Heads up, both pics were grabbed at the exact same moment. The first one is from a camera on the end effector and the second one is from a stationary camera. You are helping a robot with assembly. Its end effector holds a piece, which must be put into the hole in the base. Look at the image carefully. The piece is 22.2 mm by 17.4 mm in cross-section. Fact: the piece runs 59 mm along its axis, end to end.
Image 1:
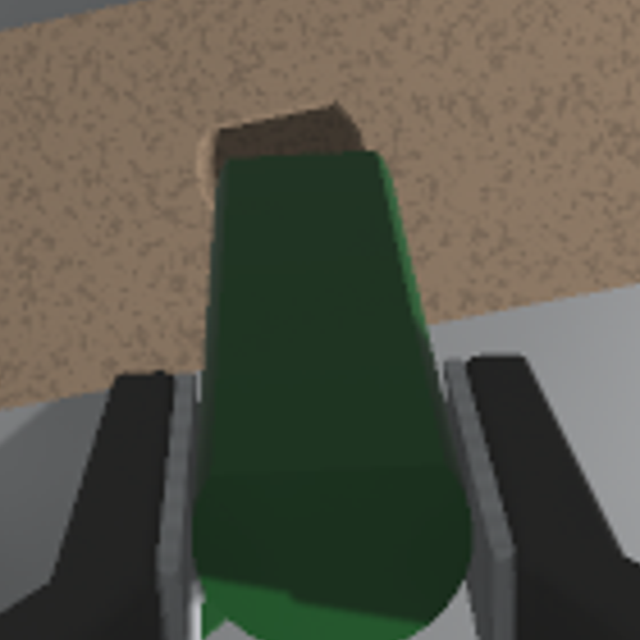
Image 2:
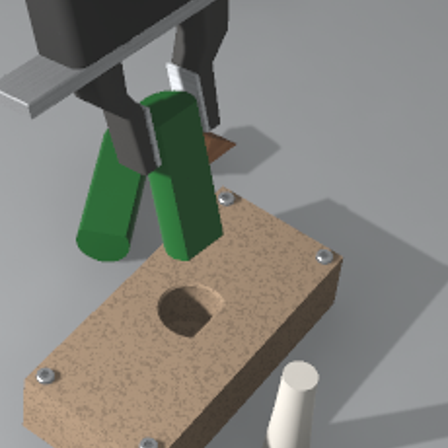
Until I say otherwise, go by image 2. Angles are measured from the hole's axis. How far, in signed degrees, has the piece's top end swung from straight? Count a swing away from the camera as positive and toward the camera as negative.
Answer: +10°

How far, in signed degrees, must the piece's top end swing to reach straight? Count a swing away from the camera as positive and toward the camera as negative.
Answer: -10°

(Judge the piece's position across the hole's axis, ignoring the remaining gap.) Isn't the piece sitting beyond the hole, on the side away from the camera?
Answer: No

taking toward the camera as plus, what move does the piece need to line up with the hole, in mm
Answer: -4.2 mm

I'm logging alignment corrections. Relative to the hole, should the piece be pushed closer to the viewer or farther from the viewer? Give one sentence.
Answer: It should be pushed farther from the viewer.

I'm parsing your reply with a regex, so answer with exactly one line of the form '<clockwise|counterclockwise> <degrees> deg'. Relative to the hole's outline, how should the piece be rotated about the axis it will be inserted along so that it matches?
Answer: counterclockwise 9 deg

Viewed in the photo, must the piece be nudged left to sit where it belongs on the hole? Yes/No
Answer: No

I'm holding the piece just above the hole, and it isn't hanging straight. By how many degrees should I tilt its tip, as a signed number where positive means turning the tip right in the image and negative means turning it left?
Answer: -15°

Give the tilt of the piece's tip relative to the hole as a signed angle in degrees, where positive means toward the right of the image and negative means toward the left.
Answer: +15°

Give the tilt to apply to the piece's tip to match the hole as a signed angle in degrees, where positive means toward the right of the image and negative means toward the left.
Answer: -15°
